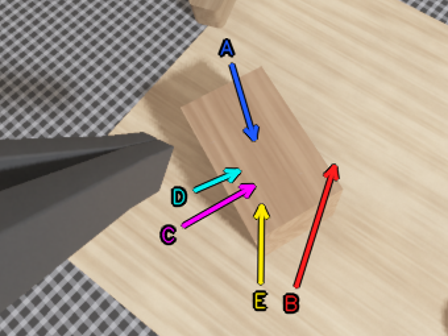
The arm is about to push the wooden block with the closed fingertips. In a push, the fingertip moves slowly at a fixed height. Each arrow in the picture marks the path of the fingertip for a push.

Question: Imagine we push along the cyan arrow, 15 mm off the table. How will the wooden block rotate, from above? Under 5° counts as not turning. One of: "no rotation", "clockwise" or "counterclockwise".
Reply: clockwise

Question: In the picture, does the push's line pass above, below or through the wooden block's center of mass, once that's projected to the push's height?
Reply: Above it

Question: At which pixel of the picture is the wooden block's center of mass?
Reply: (262, 165)

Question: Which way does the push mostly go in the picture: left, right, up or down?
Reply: right

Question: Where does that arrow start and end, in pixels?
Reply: From (195, 190) to (238, 171)
